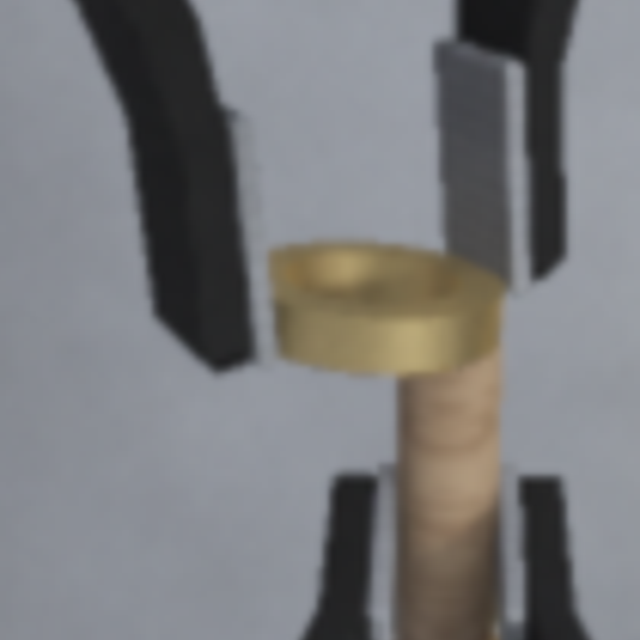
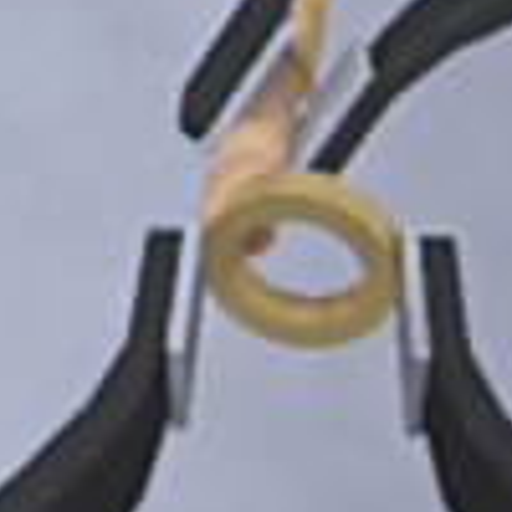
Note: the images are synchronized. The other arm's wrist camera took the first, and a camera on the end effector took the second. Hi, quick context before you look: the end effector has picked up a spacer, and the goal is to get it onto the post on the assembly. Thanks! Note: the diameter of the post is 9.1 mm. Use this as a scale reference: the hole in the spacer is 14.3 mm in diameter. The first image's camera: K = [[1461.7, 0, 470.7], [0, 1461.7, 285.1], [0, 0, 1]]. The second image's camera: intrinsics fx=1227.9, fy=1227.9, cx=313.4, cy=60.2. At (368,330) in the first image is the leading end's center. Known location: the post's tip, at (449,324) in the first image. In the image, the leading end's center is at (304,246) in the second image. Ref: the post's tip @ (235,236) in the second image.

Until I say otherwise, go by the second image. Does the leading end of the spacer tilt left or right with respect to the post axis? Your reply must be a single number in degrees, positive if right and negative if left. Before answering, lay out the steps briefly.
Leading end at (304,246)
10 mm back along its center line: (286,309)
If it were straight, that would be at (296,309)
The difference has a component of 9.1 px left
At about 9.75 px/mm, that's 9.1 / 9.75 = 0.9 mm
Its tail end leans asin(0.9 / 10) = 5° that way, so its leading end points right
Final answer: 5

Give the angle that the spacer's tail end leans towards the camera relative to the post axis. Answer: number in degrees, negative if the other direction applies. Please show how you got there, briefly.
If it were straight, the spacer would be seen about 40° from end-on
It's seen about 42° from end-on
Its tail end leans 42 - 40 = 2° farther from the camera, so its leading end points closer to the camera
Final answer: -2
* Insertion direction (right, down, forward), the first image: [-0.01, 0.94, 0.35]
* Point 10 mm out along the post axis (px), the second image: (222,298)
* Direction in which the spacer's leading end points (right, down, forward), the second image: [0.18, -0.52, 0.83]
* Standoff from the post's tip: 1.2 mm
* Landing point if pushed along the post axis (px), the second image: (305,239)
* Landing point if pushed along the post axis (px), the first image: (369,343)

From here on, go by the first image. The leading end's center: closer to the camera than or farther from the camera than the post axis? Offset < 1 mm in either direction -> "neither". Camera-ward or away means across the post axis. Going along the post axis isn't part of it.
Closer
